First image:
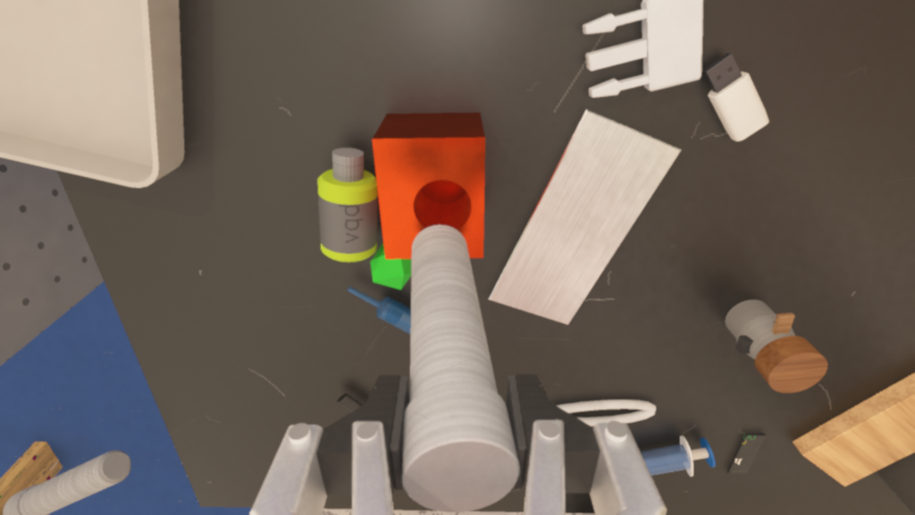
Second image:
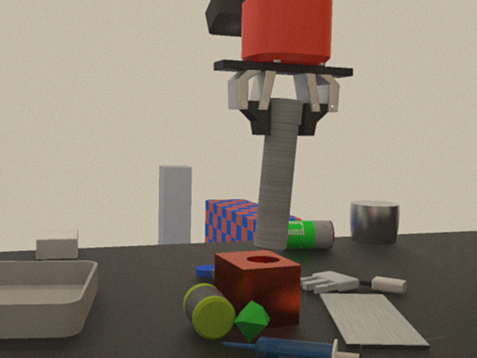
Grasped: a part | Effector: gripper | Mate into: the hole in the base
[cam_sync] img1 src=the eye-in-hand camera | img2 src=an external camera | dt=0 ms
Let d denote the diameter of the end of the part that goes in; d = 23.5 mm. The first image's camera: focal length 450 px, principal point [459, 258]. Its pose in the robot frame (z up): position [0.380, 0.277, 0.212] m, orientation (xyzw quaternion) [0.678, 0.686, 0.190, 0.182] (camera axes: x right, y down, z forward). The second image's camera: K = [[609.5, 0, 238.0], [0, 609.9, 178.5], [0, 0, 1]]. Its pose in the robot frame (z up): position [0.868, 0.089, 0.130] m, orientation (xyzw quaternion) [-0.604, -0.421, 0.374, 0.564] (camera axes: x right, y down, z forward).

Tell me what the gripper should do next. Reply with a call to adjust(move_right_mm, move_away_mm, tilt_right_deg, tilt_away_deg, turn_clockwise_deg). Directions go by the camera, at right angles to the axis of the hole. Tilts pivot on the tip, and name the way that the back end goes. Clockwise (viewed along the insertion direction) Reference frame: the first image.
adjust(0.3, -14.0, -4, 1, 0)
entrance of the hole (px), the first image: [442, 207]
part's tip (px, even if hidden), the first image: [439, 247]
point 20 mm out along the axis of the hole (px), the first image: [441, 228]
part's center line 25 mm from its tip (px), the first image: [442, 279]
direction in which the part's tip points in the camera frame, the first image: [-0.09, -0.50, 0.86]
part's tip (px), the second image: [269, 248]
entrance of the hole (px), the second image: [263, 259]
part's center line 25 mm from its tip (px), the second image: [273, 214]
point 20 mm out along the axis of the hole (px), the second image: [263, 232]
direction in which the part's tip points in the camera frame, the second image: [-0.09, 0.99, 0.05]
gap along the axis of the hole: 10.8 mm
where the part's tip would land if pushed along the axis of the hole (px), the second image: [269, 263]
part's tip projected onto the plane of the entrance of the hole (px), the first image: [440, 236]
